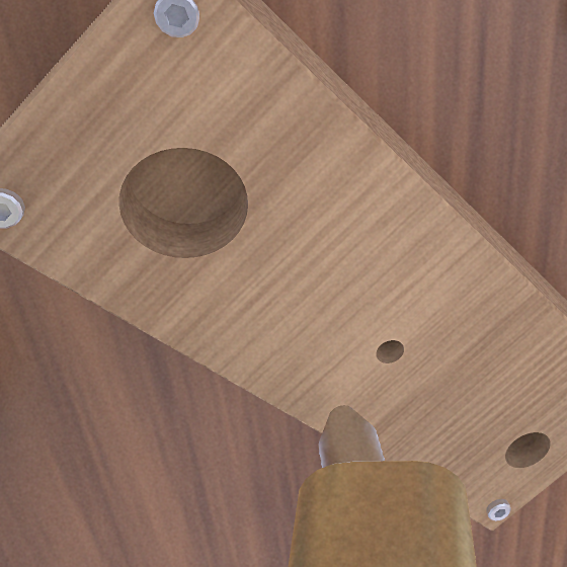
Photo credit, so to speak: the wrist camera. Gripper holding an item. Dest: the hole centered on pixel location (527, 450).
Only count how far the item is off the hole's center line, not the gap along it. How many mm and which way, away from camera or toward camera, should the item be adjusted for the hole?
32.5 mm away from the camera.
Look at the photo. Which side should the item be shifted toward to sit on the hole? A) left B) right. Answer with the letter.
B
